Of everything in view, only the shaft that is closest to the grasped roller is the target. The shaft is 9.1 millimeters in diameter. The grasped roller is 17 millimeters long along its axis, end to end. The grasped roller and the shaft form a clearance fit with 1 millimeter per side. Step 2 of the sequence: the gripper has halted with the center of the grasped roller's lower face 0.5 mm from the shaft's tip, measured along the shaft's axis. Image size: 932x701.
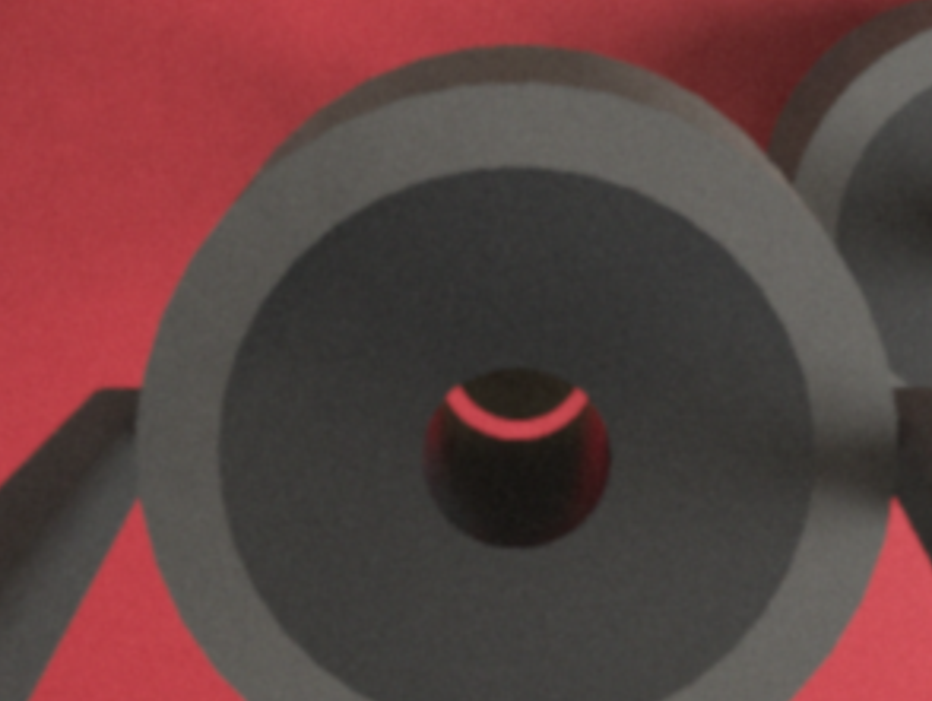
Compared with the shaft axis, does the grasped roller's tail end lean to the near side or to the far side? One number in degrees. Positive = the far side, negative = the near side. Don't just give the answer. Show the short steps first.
If it were straight, the grasped roller would be seen about 19° from end-on
It's seen about 19° from end-on
Its tail end leans 19 - 19 = 0°
So: 0
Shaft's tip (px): (518, 359)
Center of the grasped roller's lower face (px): (517, 361)
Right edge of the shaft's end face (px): (584, 359)
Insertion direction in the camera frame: [0.00, -0.14, 0.99]
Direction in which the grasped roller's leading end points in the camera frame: [0.00, -0.14, 0.99]
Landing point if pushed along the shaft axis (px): (517, 359)
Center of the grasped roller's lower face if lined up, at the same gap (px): (518, 361)
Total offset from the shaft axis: 0.1 mm
